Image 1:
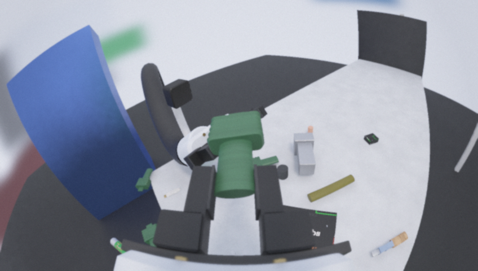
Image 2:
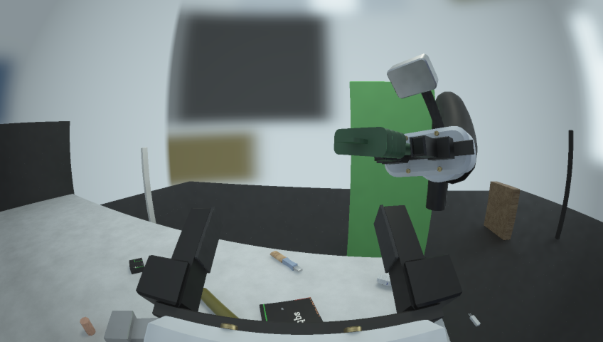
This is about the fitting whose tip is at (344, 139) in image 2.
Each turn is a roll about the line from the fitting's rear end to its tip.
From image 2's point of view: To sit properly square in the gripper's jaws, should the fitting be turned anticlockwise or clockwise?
Anticlockwise

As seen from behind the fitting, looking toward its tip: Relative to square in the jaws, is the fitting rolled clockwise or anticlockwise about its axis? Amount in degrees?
Anticlockwise, 9 degrees
